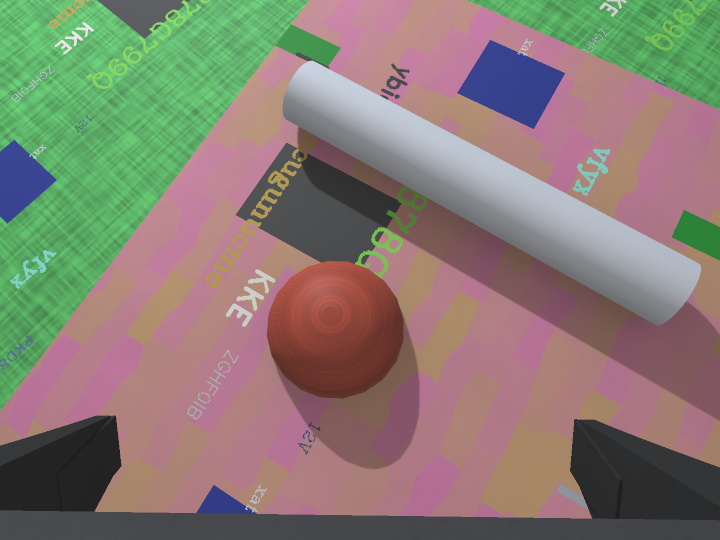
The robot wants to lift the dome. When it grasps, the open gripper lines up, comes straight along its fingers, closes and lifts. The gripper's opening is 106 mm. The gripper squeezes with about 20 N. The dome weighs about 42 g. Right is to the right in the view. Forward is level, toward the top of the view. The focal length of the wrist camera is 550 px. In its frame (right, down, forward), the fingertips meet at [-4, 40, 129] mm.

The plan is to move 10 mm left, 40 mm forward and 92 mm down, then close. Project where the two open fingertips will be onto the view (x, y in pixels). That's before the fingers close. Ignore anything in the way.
[206, 342] and [460, 343]

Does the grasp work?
No.

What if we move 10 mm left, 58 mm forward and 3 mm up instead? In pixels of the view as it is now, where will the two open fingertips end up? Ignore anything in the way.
[107, 210] and [511, 209]

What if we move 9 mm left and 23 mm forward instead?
[97, 344] and [525, 346]

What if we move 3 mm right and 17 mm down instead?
[156, 440] and [560, 444]

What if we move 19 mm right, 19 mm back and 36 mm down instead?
[231, 511] and [605, 516]

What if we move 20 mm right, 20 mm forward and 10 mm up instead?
[195, 348] and [666, 350]

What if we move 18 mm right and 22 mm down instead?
[219, 441] and [612, 445]

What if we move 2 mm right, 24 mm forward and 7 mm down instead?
[150, 346] and [559, 347]

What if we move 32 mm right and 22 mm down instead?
[271, 441] and [666, 445]
